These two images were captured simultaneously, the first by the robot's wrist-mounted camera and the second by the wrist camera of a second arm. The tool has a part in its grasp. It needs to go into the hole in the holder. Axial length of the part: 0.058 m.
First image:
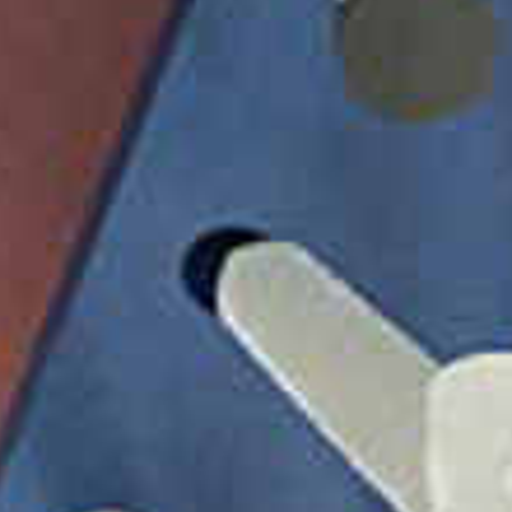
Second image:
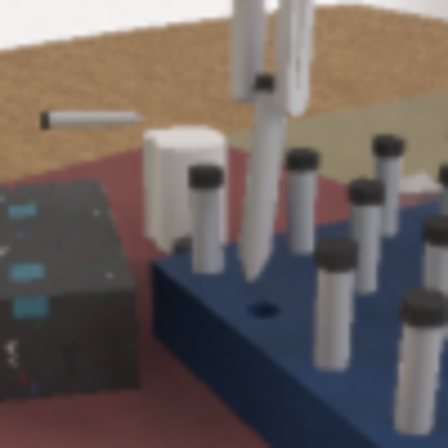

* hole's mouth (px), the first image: (233, 272)
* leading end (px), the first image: (239, 261)
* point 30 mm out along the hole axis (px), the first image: (237, 442)
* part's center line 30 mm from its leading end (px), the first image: (375, 393)
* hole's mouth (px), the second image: (263, 310)
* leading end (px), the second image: (251, 279)
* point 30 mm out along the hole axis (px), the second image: (264, 210)
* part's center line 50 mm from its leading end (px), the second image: (271, 103)
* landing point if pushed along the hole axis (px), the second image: (250, 304)
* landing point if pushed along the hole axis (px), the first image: (238, 224)

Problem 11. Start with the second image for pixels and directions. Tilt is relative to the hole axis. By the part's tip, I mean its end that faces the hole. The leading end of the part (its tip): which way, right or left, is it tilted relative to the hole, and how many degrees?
Left, 6°

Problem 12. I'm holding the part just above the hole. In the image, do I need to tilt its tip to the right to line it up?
Yes

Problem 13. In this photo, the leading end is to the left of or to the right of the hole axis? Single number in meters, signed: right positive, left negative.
-0.0035

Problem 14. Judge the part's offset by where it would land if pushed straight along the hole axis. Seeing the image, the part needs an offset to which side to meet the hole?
The right

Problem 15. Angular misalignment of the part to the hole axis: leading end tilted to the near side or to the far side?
near side

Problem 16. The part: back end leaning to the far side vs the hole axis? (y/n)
yes

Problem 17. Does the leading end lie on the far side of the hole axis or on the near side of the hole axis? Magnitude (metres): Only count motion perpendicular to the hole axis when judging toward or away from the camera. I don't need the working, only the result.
far side, 0.0034 m

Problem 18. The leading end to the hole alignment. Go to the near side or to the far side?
near side
